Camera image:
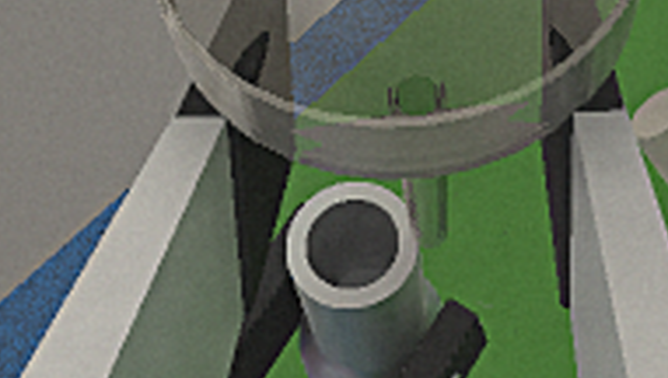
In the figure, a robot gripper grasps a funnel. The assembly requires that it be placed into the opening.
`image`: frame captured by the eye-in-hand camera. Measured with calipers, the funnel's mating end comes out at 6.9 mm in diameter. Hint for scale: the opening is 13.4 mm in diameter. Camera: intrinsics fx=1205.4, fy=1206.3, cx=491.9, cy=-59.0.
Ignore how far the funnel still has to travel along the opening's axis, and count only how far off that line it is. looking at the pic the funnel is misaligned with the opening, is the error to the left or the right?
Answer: to the right
